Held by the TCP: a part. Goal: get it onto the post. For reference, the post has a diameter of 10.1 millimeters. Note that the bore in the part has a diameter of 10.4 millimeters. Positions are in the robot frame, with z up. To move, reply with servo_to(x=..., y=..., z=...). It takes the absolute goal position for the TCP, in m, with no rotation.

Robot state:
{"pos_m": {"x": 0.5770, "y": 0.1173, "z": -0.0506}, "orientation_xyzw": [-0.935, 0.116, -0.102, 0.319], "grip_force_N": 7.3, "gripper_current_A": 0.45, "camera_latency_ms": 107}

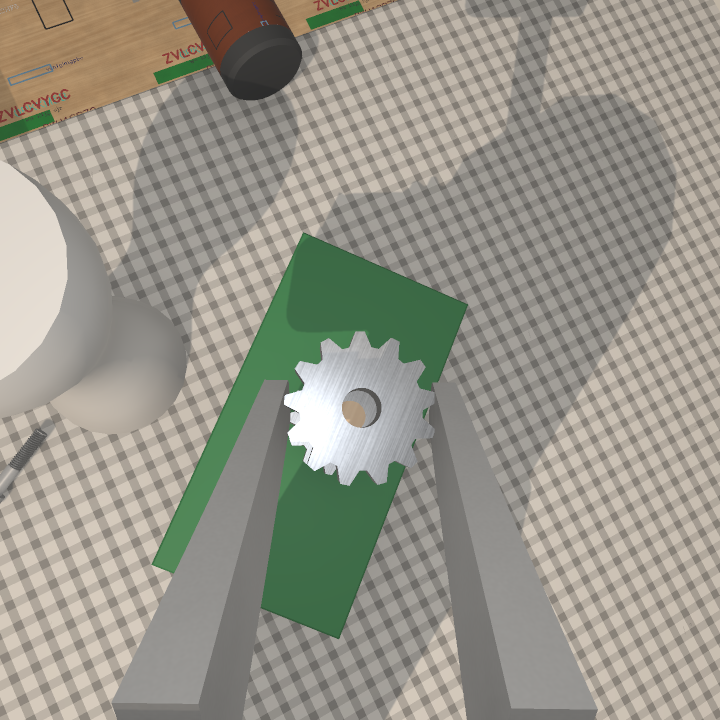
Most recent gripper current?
0.45 A
